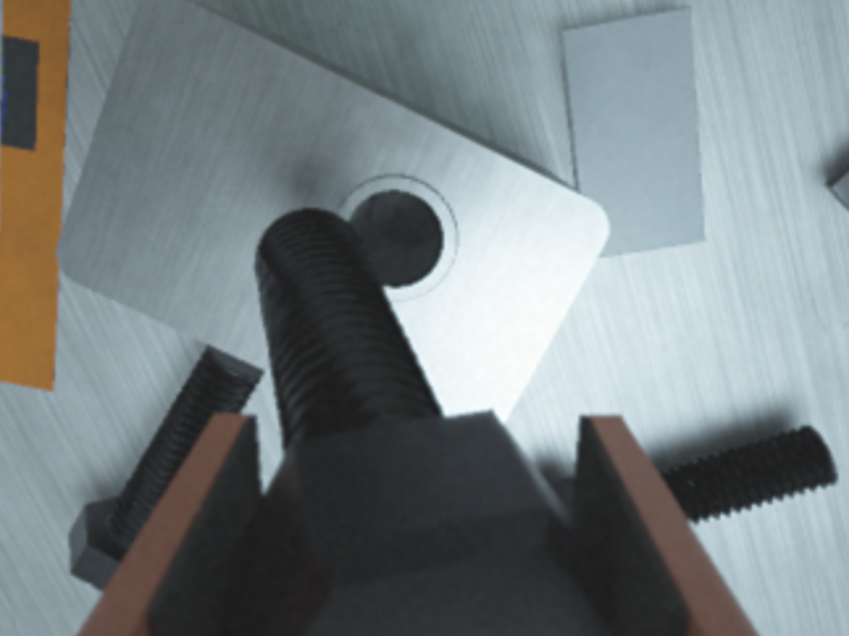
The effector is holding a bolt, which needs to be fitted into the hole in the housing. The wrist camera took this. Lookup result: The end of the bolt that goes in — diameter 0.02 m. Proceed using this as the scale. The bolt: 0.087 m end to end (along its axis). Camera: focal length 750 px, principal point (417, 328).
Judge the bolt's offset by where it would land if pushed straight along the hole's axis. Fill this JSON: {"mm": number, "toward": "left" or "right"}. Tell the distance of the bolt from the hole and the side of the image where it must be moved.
{"mm": 13.4, "toward": "right"}
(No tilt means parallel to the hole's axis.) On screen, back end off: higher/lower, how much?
Lower, 12°
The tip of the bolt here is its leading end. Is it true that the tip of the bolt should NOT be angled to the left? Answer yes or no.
yes
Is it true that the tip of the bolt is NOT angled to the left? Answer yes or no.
no
